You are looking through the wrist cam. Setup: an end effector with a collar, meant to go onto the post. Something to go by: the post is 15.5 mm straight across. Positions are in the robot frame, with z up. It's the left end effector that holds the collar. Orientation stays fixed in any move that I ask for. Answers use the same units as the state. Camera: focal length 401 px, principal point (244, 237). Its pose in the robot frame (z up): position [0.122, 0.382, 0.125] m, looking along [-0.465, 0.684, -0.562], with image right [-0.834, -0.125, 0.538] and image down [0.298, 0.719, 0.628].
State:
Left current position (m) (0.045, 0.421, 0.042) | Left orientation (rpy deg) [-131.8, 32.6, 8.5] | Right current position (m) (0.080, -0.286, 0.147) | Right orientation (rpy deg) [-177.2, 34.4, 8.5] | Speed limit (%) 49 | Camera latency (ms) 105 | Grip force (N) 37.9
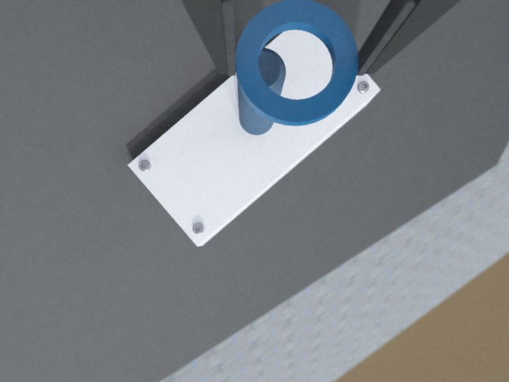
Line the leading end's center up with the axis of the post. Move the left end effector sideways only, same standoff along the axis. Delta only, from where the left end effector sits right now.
(0.006, -0.002, -0.008)

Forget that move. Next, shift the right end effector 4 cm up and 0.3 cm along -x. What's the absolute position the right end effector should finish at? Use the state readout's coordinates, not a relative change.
(0.077, -0.286, 0.187)
